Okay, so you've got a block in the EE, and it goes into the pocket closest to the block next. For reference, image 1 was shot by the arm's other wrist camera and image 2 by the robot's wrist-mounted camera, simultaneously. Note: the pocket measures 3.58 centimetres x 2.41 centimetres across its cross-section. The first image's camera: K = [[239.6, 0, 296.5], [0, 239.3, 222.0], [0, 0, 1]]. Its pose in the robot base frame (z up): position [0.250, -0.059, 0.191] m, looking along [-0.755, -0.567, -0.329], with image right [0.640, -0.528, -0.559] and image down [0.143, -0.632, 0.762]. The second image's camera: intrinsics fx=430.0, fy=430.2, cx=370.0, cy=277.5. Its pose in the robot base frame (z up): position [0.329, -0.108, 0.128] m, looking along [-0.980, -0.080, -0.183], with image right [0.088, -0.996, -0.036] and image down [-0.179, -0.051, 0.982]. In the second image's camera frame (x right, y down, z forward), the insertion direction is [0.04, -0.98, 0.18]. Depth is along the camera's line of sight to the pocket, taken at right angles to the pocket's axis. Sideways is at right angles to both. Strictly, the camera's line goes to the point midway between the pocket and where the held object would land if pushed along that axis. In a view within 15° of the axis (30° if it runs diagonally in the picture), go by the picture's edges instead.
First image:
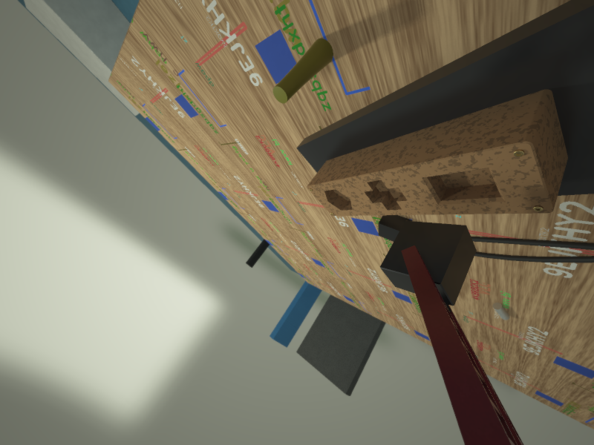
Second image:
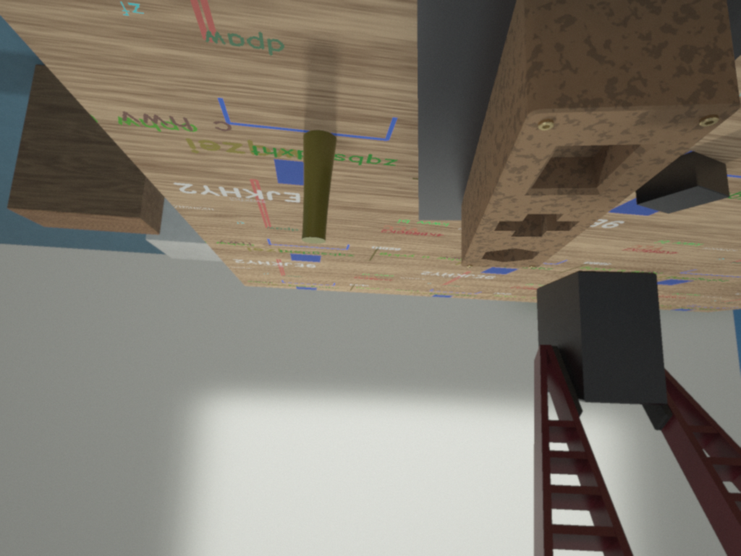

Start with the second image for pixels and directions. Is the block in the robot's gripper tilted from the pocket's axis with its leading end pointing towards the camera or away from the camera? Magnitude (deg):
towards, 1 degree
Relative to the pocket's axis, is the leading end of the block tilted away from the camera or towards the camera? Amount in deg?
towards, 1 degree
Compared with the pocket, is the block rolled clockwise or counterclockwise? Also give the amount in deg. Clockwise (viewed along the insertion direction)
clockwise, 5 degrees
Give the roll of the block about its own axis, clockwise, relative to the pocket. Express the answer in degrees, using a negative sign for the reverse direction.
5
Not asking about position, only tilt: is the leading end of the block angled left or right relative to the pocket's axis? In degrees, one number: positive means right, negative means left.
0
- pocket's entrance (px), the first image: [460, 188]
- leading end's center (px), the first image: [439, 234]
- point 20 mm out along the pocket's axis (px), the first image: [449, 211]
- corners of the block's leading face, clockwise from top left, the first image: [406, 220], [465, 225], [475, 248], [418, 240]
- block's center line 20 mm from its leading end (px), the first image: [426, 260]
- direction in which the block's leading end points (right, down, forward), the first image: [0.56, -0.76, 0.32]
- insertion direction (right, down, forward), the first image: [0.56, -0.76, 0.33]
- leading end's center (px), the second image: [589, 280]
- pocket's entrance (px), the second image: [580, 173]
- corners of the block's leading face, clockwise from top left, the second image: [538, 287], [579, 270], [653, 272], [597, 289]
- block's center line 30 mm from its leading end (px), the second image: [594, 374]
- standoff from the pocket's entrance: 37 mm
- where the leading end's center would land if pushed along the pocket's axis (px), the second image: [582, 174]
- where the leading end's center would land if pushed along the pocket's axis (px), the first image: [459, 189]
